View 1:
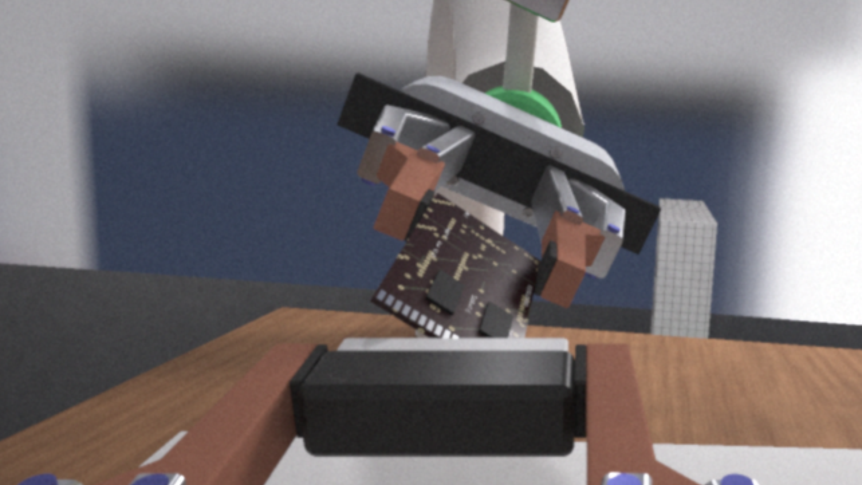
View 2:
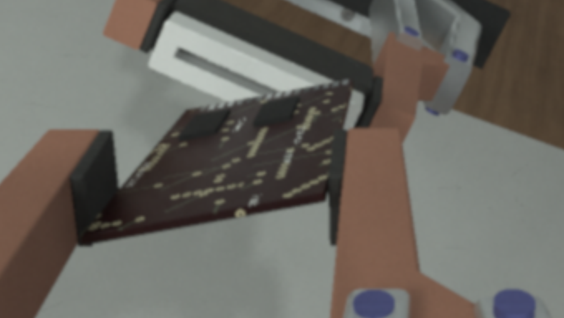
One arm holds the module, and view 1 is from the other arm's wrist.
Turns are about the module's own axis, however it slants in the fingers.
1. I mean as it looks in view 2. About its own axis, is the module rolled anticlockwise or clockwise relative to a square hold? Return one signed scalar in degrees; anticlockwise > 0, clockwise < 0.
+11

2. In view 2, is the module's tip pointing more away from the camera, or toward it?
away

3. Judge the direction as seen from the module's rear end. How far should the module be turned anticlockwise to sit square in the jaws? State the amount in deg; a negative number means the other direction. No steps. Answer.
-11

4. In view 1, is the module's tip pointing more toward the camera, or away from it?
toward
